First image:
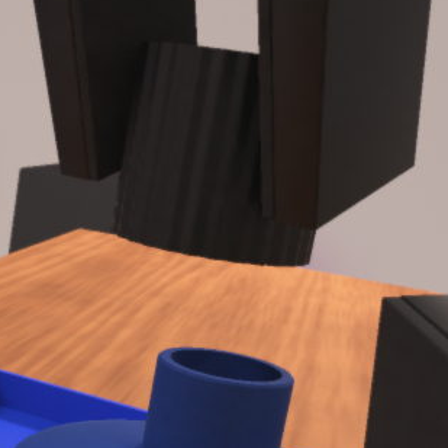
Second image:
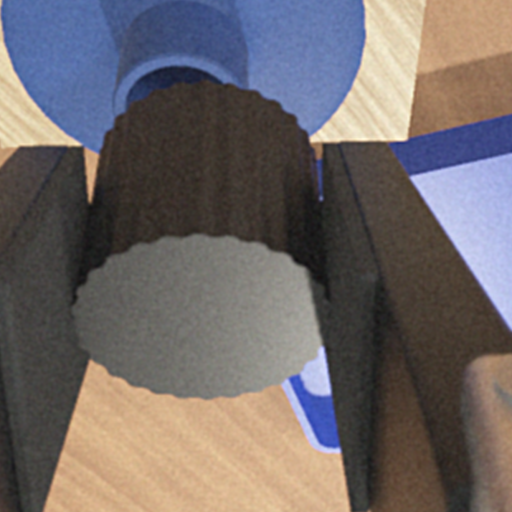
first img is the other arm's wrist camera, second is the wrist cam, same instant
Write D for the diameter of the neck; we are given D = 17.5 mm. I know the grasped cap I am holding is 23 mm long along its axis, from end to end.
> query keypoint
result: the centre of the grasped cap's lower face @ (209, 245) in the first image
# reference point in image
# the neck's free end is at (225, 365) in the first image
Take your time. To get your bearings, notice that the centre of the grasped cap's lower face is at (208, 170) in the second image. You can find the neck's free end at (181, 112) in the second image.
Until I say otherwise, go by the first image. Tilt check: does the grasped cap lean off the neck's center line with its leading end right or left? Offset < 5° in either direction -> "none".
none
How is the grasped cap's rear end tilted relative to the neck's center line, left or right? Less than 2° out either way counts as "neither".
neither
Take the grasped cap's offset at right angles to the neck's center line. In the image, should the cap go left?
No
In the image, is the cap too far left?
Yes
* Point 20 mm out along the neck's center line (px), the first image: (256, 207)
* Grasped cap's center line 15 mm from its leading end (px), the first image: (231, 122)
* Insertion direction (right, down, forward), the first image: [-0.14, 0.95, 0.27]
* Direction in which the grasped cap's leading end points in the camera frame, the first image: [-0.14, 0.95, 0.27]
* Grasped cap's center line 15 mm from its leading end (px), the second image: (205, 267)
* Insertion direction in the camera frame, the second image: [-0.04, -0.69, 0.72]
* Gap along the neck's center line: 15 mm
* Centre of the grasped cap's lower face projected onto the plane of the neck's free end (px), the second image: (211, 94)
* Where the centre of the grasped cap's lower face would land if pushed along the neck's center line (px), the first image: (188, 358)
